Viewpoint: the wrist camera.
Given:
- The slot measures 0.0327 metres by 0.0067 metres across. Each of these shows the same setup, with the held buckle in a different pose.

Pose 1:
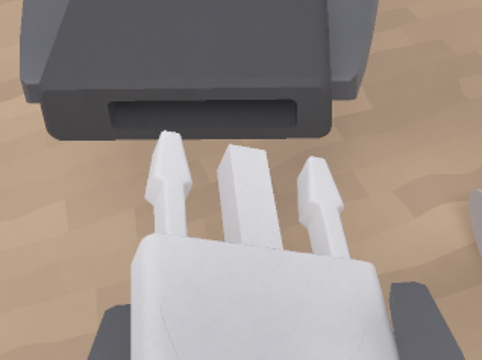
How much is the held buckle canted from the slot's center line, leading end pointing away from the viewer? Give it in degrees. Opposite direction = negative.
+1.3

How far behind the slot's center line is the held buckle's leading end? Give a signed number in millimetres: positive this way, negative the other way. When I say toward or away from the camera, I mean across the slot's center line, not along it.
+1

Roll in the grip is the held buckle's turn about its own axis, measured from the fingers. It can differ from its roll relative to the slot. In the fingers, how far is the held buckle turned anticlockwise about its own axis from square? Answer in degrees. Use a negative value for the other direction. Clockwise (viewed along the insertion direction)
-22.8
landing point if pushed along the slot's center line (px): (243, 124)
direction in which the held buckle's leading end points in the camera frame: [-0.13, -0.57, 0.81]

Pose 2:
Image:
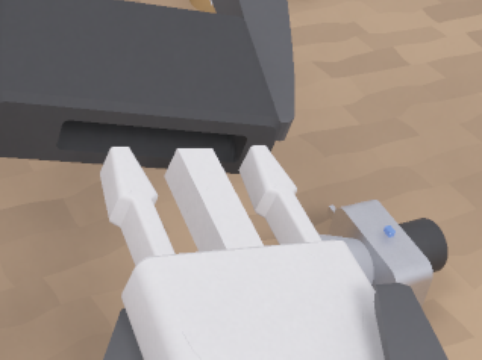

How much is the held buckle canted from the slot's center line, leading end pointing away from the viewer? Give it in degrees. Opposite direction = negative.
-5.2

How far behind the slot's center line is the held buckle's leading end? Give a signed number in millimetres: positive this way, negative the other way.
-3

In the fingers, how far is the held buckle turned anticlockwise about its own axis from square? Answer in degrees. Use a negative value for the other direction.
-27.9
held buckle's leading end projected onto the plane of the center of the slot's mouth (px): (179, 123)
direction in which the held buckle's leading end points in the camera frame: [-0.42, -0.58, 0.70]

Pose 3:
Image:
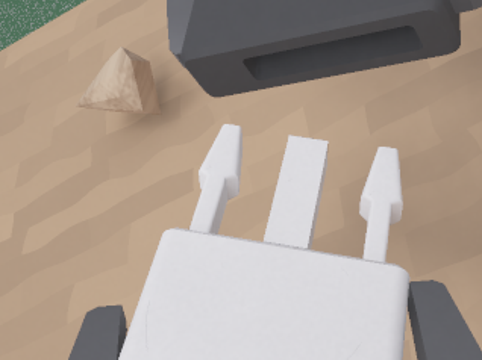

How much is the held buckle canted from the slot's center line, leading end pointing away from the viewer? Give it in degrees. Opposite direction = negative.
+6.9

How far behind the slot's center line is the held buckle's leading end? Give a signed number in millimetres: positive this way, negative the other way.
+2

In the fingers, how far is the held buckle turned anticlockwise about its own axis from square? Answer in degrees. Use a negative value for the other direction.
-1.2
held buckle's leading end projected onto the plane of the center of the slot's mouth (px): (318, 59)
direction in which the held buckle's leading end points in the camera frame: [0.20, -0.63, 0.75]

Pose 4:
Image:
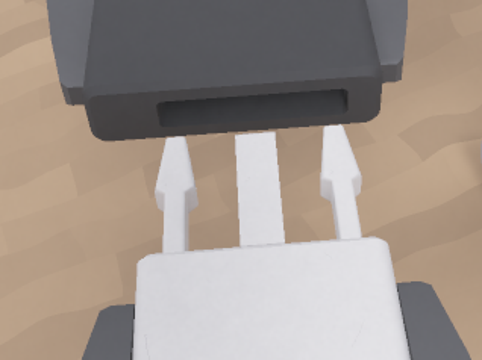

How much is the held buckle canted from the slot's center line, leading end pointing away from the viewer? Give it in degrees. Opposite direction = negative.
0.0

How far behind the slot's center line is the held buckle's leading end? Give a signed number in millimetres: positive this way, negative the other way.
0

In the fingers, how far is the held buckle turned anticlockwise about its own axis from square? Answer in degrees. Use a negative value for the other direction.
0.0
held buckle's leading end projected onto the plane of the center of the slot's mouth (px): (253, 108)
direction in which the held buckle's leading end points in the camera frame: [-0.07, -0.66, 0.75]

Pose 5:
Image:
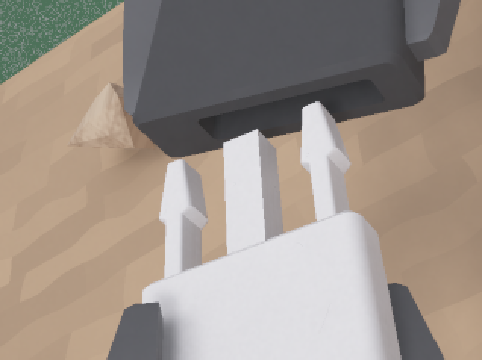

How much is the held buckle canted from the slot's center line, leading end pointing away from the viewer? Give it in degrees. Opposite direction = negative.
+6.4

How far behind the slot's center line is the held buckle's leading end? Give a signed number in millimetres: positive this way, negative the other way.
+2

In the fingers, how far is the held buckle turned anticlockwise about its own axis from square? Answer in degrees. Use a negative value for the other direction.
+27.6
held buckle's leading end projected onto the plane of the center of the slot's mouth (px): (253, 115)
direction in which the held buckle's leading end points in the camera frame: [-0.07, -0.66, 0.75]
